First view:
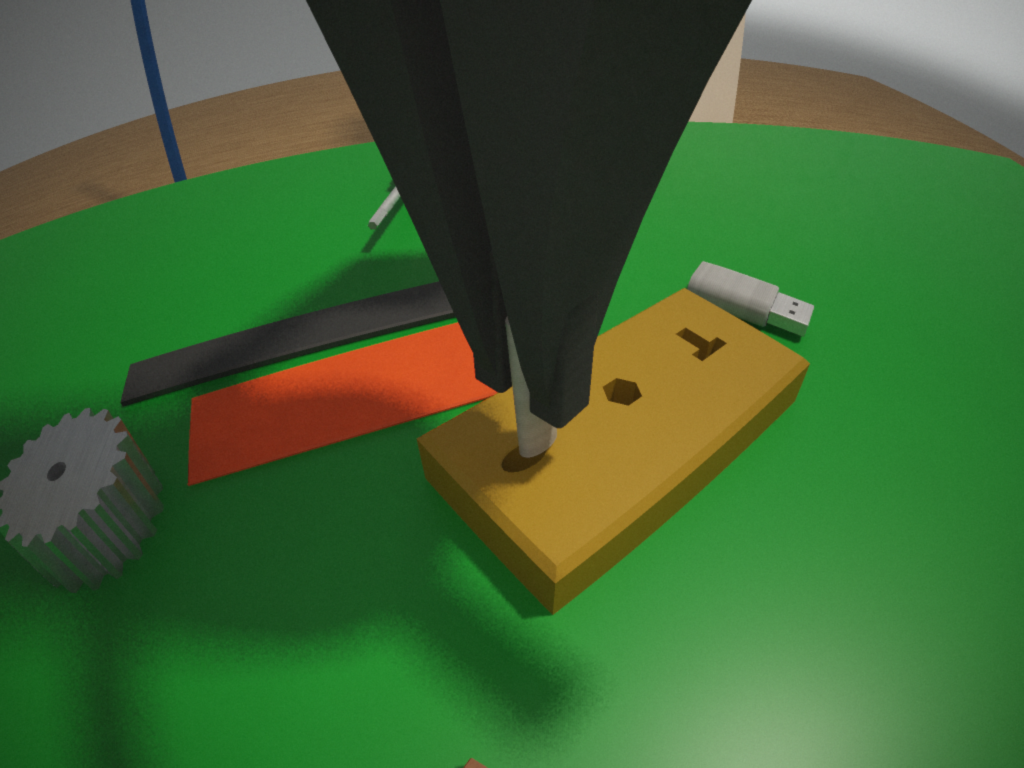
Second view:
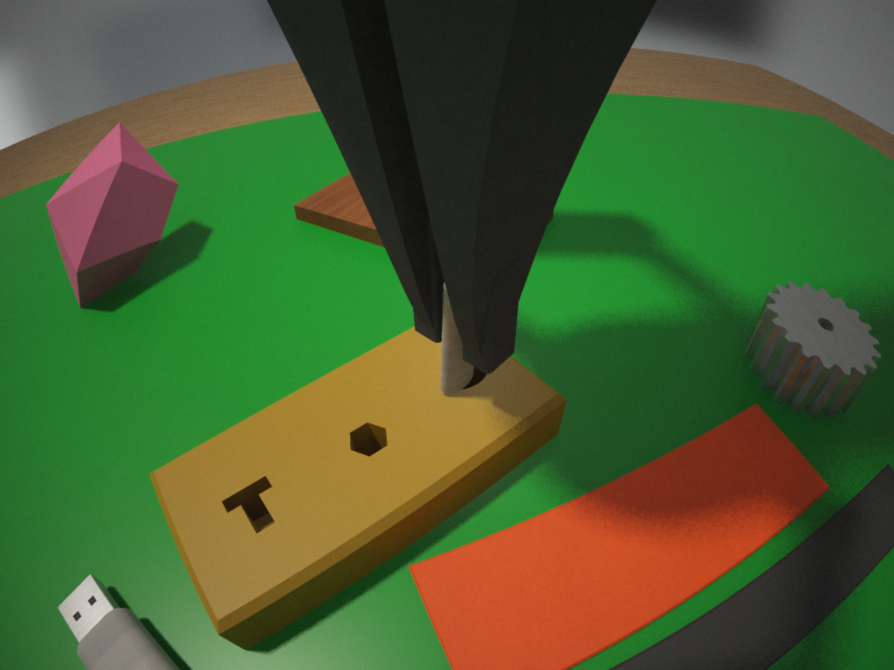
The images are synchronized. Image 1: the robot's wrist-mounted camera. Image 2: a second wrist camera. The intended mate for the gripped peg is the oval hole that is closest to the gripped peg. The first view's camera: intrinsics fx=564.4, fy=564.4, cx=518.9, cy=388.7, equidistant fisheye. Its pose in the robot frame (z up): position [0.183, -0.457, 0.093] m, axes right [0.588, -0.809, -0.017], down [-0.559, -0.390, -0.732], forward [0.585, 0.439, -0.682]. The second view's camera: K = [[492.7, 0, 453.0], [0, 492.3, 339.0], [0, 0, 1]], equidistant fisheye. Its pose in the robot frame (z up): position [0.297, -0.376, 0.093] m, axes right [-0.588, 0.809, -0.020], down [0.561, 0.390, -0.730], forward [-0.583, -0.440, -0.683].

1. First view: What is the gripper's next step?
Tilt the gripped peg's top 3.4° right and 3.5° closer to the camera, pivoting on its tip. Twist it 9.0° clockwise, as seen from its top. Move the gripped peg 3 mm left and 2 mm closer to the camera. Then slide it straight in.
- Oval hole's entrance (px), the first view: (523,455)
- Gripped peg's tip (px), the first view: (538,441)
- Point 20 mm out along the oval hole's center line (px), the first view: (522,373)
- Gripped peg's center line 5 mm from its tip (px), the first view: (537,422)
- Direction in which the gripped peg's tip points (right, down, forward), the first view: [0.08, 0.77, 0.63]
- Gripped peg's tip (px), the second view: (456,379)
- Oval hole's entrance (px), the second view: (469,376)
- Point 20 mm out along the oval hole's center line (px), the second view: (469,304)
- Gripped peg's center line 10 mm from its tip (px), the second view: (459,348)
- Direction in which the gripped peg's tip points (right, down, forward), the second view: [-0.04, 0.69, 0.73]
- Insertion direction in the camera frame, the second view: [0.02, 0.73, 0.68]
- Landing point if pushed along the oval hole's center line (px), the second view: (457,383)
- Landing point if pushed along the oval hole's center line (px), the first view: (538,446)
